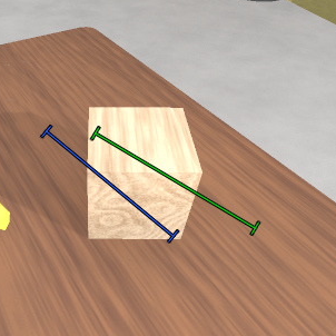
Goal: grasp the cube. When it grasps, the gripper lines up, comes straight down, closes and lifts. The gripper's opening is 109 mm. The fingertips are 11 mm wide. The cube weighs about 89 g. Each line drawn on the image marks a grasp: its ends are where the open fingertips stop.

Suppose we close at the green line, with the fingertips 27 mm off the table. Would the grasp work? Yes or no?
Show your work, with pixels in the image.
Open fingertips: (95, 133) and (255, 228)
Way in: clear.
The fingers overlap it by 26 mm from their tips.
They meet a corner or a slope.
That's too steep for friction to hold.
Answer: No
